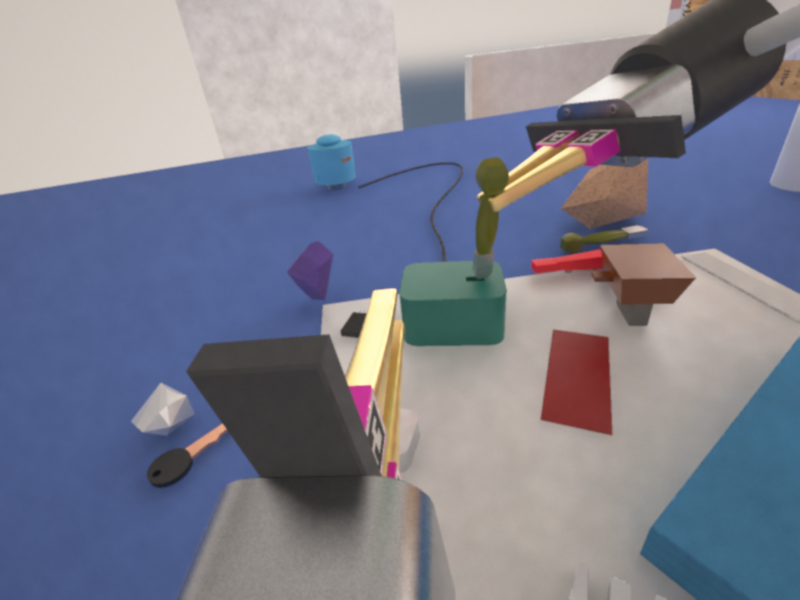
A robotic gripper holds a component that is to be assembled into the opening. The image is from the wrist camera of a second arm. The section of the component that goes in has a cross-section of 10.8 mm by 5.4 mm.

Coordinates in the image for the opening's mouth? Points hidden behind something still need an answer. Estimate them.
(475, 278)
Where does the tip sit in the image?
(481, 276)
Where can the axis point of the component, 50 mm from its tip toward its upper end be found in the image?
(488, 207)
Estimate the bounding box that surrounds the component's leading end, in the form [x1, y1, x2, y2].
[475, 273, 487, 279]
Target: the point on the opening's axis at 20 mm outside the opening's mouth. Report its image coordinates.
(475, 249)
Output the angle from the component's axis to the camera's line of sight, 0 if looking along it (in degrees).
49°
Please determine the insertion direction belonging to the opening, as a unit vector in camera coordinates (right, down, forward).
[0.09, 0.85, 0.53]
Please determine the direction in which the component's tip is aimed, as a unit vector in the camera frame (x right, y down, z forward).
[0.06, 0.71, 0.70]
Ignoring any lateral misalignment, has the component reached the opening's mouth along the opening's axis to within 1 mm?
yes
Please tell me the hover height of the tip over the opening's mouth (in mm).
1 mm
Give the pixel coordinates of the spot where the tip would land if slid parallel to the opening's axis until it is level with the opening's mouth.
(481, 277)
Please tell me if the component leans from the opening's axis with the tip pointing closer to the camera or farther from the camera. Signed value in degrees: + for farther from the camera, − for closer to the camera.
12
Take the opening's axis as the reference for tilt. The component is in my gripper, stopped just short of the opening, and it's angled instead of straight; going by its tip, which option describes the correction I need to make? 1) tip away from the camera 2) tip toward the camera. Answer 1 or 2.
2
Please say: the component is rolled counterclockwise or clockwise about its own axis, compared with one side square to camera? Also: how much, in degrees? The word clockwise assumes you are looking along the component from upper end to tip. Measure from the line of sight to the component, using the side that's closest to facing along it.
counterclockwise, 26°
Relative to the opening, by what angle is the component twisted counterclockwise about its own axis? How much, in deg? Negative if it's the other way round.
18
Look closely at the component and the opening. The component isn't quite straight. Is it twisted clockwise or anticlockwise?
anticlockwise
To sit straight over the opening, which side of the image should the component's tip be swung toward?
Right
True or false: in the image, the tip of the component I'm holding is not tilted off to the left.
False
